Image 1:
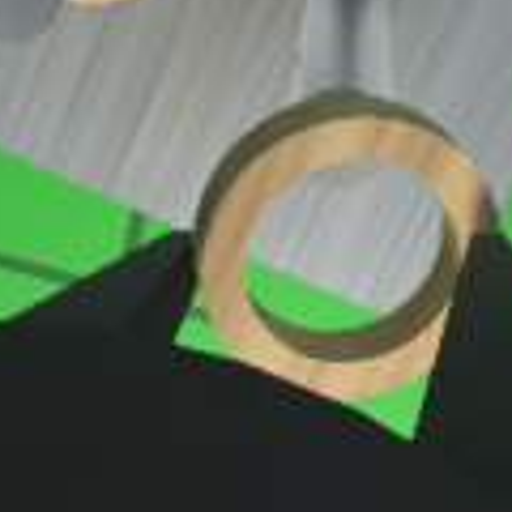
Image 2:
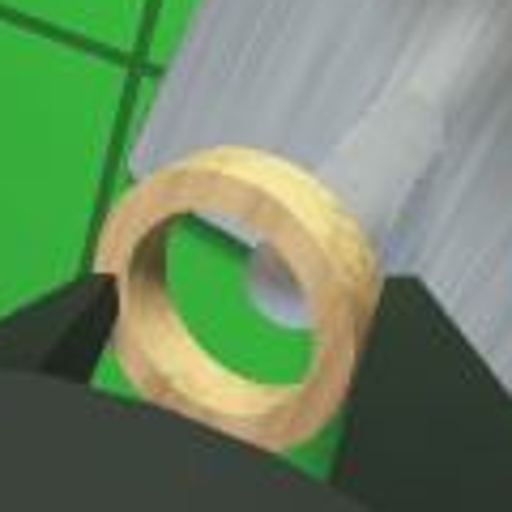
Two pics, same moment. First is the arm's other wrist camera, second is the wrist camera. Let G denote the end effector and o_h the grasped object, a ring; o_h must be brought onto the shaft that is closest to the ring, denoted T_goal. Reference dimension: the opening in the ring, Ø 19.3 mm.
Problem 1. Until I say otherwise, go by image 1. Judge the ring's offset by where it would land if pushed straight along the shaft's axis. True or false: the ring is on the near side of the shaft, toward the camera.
False
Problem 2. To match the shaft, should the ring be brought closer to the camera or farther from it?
Closer
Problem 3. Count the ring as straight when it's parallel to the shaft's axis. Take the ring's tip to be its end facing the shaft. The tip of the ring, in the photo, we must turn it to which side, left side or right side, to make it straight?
right
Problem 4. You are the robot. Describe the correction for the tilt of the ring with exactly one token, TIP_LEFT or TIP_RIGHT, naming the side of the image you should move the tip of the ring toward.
TIP_RIGHT
